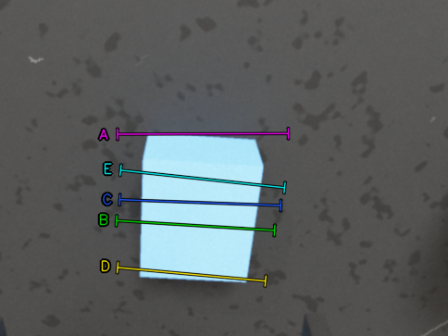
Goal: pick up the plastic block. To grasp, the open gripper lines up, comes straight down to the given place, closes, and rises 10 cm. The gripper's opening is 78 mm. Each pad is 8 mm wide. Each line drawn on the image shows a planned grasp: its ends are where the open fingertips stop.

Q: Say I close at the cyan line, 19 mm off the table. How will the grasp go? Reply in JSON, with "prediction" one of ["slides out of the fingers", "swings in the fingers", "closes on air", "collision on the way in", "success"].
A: {"prediction": "success"}
